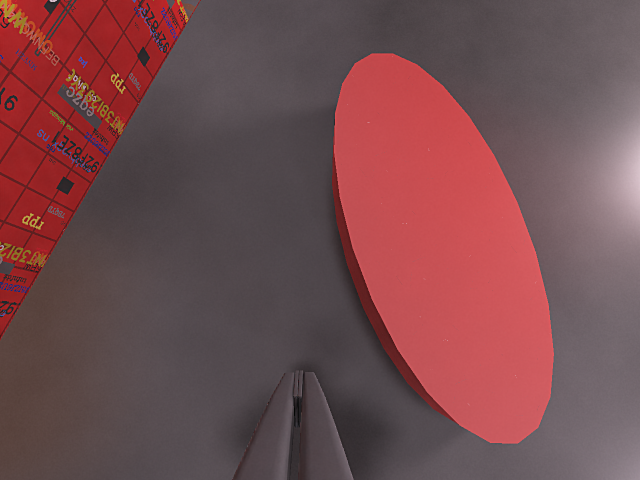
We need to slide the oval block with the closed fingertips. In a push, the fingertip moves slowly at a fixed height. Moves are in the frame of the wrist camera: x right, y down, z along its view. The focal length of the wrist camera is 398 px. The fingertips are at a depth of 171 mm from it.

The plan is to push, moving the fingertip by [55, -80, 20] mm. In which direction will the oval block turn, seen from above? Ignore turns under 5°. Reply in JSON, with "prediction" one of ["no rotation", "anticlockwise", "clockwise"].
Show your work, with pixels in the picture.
The push goes from [299, 385] to [416, 202].
In the picture, it goes mostly up.
The center of mass is at [424, 235]. Projected to the push's height, it's at [430, 230].
The push's line passes left of the center of mass.
Pushing up, left of the center of mass, turns it clockwise.
Answer: {"prediction": "clockwise"}

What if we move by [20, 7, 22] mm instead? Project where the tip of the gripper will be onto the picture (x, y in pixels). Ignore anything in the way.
[344, 384]

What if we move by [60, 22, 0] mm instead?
[440, 436]

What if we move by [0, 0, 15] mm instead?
[301, 373]

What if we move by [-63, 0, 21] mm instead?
[171, 369]

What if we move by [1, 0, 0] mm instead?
[302, 385]
